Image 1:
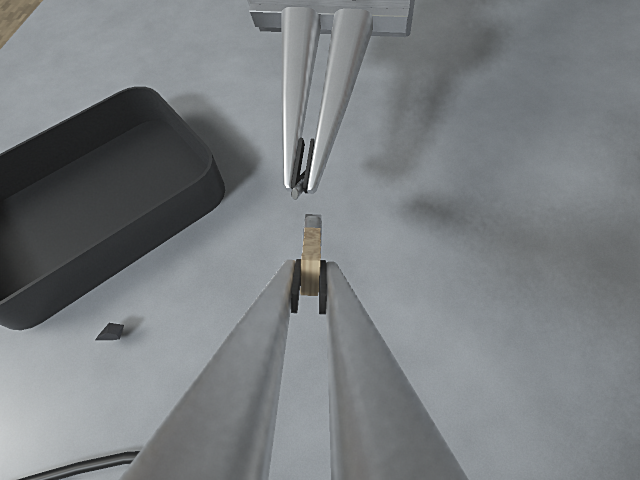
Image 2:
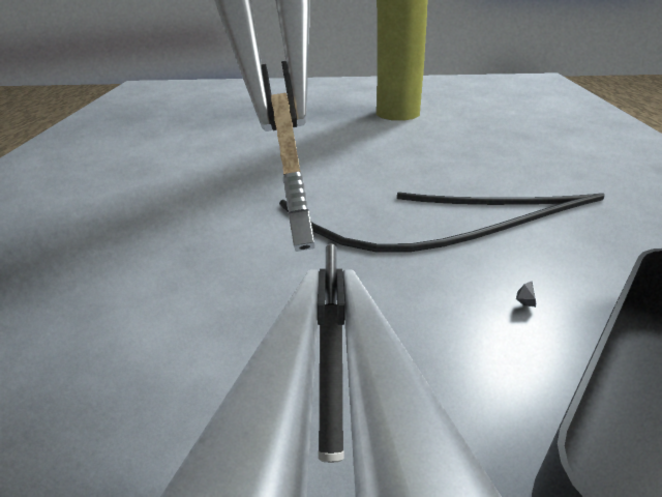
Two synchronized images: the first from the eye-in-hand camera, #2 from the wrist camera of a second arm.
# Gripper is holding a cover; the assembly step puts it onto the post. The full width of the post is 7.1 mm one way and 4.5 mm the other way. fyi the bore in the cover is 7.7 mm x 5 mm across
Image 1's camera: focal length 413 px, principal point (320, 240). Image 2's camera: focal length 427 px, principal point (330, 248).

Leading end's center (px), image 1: (312, 224)
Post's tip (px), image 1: (294, 194)
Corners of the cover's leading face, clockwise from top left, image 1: (305, 213), (321, 214), (320, 235), (304, 234)
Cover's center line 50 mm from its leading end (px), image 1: (311, 257)
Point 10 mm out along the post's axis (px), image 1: (290, 199)
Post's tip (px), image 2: (330, 246)
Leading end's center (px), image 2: (304, 247)
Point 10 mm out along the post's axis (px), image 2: (330, 222)
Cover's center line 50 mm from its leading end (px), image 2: (287, 144)
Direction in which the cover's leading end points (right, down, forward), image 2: [0.17, 0.96, -0.22]
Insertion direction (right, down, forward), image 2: [0.00, 0.96, -0.29]
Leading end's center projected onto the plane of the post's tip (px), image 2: (304, 256)
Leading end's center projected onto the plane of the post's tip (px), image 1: (314, 221)
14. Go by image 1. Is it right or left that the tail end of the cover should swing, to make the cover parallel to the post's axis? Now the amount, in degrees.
Left, 10°
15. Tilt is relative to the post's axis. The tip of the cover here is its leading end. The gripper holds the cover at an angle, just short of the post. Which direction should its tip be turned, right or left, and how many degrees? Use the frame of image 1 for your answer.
Right, 10 degrees
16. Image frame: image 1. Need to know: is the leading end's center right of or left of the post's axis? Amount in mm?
Right, 10.8 mm
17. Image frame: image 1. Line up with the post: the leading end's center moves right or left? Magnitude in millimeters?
Left, 10.8 mm
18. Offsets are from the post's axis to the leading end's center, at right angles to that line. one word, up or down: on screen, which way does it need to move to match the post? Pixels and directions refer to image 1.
up
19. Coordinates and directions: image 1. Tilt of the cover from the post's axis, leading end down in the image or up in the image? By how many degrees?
Down, 4°
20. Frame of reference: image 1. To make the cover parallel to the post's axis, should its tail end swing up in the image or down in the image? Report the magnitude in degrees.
Down, 4°
